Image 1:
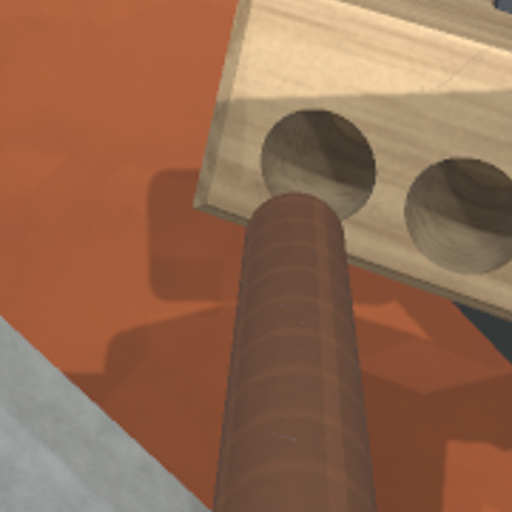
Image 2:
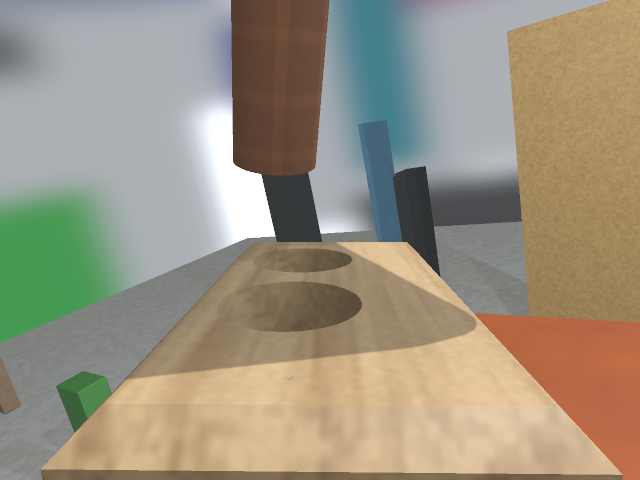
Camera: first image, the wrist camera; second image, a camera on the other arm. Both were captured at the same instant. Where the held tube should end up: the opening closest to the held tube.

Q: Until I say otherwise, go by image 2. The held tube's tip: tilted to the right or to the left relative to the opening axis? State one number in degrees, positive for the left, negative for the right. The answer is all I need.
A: 4
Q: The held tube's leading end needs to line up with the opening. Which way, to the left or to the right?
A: right
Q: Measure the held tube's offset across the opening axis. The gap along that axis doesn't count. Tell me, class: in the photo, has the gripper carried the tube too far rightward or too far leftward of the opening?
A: It has carried it too far leftward.
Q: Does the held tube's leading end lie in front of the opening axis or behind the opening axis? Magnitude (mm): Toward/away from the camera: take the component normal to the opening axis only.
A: in front, 1.7 mm
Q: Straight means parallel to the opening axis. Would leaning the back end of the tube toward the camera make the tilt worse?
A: Yes
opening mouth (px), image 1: [317, 166]
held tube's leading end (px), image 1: [294, 239]
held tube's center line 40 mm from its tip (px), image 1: [294, 441]
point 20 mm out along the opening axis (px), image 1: [263, 230]
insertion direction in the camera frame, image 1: [0.31, -0.22, 0.93]
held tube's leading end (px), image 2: [274, 162]
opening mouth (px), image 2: [302, 258]
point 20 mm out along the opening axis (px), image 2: [300, 107]
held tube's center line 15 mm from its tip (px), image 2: [279, 28]
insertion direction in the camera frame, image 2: [0.00, 0.98, 0.21]
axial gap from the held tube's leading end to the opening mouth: 13.1 mm
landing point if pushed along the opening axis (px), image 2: [277, 262]
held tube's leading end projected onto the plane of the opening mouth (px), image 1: [327, 197]
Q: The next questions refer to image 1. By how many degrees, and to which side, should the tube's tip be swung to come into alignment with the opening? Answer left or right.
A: 17 degrees, right
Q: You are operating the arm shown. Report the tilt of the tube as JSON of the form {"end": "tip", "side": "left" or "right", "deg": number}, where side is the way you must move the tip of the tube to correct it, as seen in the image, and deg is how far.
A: {"end": "tip", "side": "right", "deg": 17}
